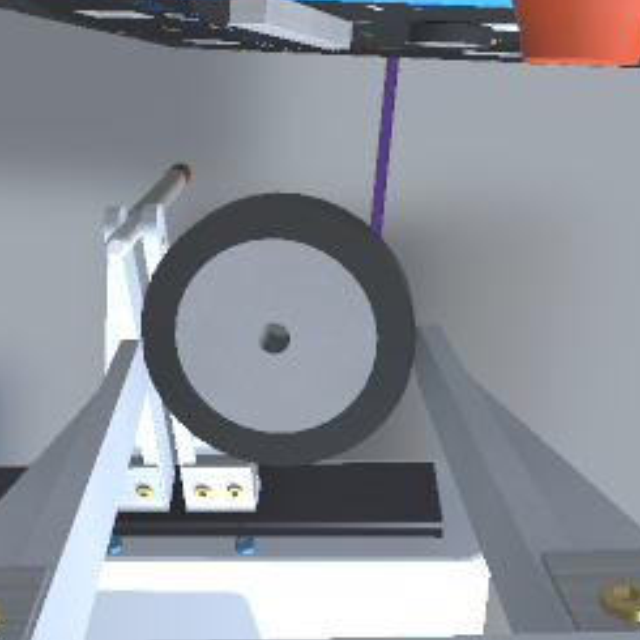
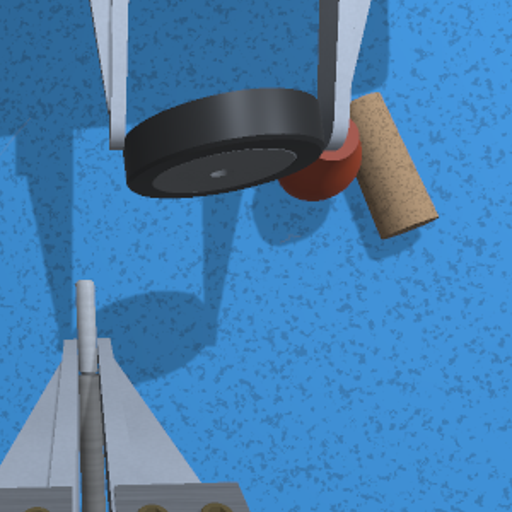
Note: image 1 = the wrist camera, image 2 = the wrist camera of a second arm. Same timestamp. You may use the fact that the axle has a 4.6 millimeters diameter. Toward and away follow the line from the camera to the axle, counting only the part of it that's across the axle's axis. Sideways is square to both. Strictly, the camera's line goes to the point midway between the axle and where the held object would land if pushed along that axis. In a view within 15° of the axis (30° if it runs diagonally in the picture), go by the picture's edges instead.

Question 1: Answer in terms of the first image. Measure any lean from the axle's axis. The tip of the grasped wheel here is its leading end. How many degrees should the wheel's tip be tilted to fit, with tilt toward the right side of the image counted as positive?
-5°
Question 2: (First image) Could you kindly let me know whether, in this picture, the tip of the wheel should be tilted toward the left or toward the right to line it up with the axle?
The tip should be tilted toward the left.
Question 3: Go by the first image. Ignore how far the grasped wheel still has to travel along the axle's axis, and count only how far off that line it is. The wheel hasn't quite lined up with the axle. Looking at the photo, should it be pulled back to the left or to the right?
It should be pulled back to the left.
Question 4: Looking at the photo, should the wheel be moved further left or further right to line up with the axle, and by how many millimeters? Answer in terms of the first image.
Further left, 32.3 mm
